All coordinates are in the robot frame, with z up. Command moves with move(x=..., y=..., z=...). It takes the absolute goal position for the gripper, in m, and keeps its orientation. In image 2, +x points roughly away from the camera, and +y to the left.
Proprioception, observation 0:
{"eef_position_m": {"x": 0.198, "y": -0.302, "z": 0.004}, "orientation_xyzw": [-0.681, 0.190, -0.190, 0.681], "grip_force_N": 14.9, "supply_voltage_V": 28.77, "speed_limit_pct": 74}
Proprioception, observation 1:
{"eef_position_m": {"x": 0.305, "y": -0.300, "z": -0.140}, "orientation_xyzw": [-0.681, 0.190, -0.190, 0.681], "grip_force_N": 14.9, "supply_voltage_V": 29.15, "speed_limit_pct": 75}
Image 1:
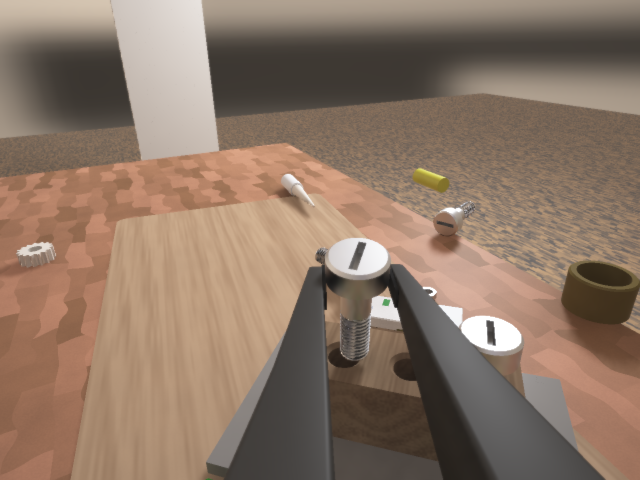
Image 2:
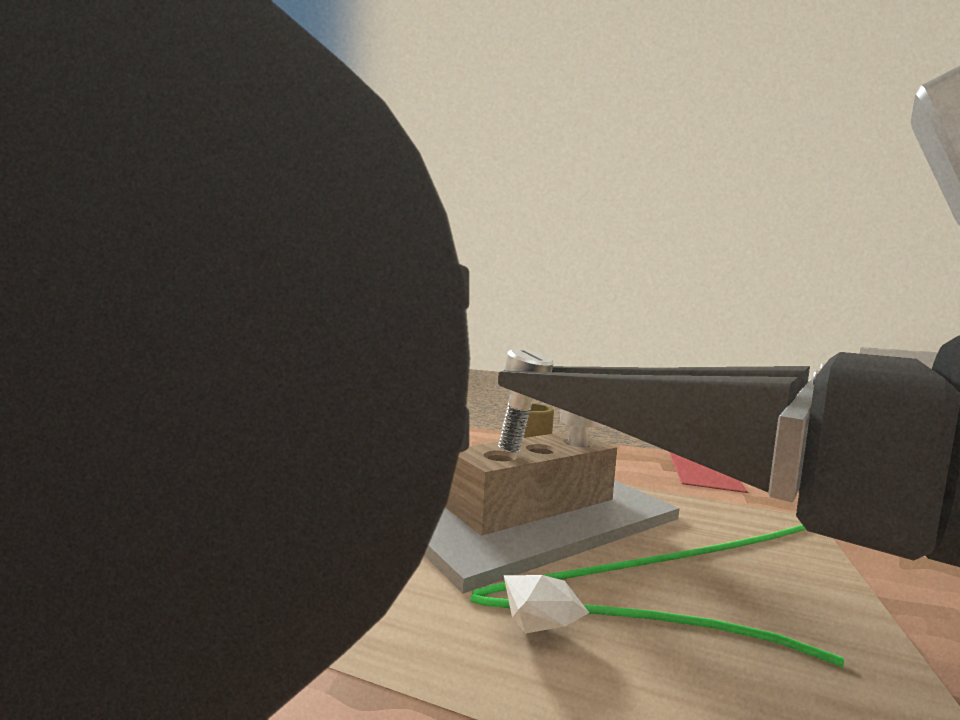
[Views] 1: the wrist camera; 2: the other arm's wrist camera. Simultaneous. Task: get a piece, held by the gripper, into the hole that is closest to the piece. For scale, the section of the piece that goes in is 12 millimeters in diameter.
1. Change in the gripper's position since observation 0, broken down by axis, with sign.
{"x": 0.107, "y": 0.002, "z": -0.144}

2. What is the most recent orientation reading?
[-0.681, 0.190, -0.190, 0.681]
